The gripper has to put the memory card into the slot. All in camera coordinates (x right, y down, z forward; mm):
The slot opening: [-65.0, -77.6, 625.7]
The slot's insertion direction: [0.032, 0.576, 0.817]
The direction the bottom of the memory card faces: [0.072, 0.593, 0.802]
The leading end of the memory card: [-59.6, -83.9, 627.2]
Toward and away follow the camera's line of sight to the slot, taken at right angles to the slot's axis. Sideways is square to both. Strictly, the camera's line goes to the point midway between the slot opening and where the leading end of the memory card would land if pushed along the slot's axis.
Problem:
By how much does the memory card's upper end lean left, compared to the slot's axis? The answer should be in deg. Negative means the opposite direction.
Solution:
2
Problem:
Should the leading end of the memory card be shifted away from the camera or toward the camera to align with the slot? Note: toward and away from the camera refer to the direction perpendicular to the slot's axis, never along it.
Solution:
Toward
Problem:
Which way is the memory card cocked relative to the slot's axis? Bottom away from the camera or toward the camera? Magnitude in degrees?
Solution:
Toward, 2°
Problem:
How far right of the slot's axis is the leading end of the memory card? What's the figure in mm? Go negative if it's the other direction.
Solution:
6.5
